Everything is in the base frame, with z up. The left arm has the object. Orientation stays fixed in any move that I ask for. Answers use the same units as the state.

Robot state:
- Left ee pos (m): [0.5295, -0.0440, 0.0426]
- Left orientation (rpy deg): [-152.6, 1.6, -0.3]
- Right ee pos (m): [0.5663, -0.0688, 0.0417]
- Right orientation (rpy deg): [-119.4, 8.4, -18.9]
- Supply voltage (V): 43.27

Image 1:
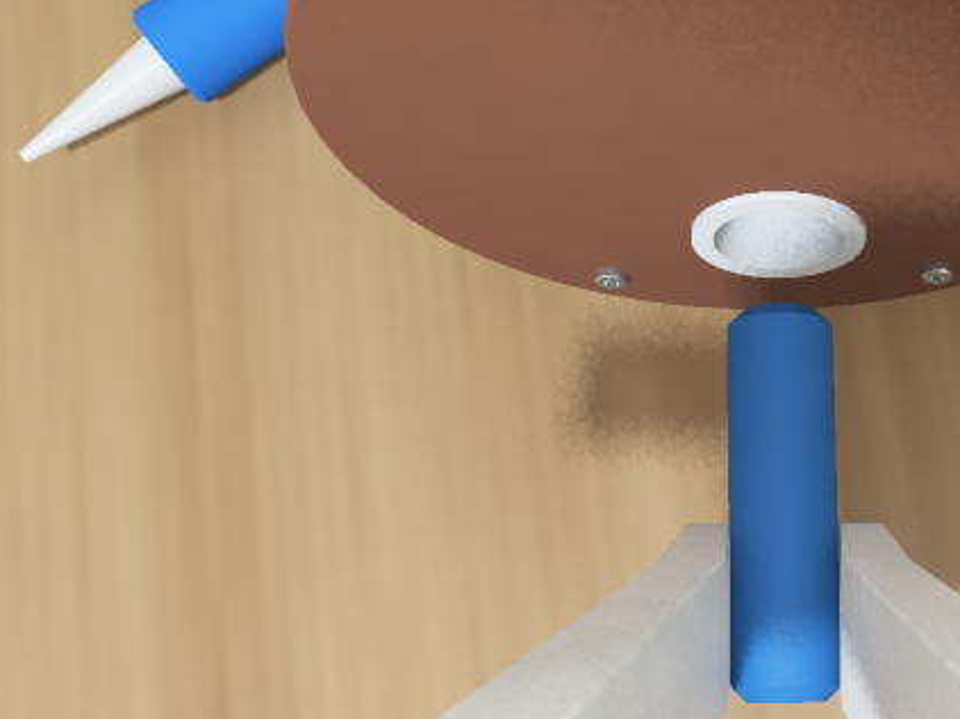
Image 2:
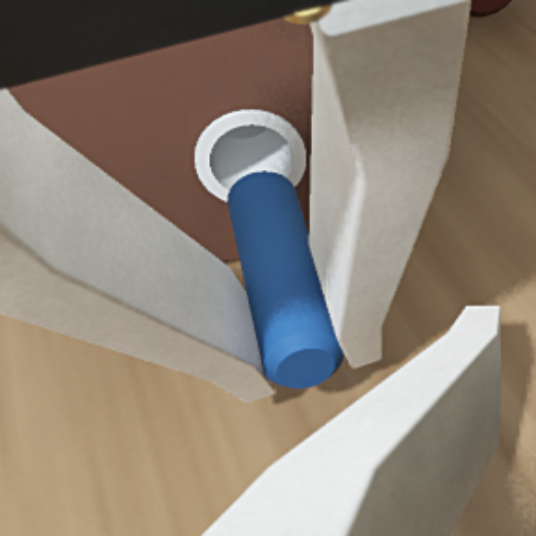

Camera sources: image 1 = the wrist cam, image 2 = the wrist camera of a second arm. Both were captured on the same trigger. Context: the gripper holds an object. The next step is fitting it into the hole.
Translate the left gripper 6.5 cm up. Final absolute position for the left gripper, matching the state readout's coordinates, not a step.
[0.5295, -0.0440, 0.1076]
